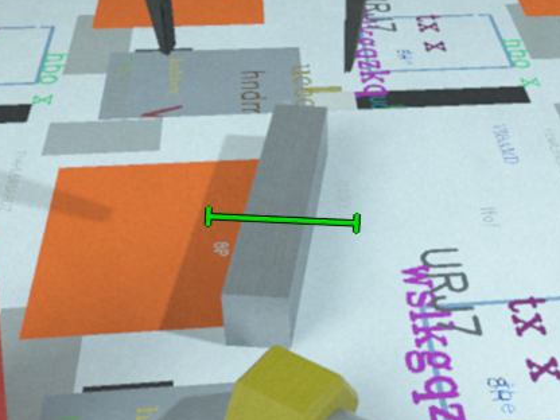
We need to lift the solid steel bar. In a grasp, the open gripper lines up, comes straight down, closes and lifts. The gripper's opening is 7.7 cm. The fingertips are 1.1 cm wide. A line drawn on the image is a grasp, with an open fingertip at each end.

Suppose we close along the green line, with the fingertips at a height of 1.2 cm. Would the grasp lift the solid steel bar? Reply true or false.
true
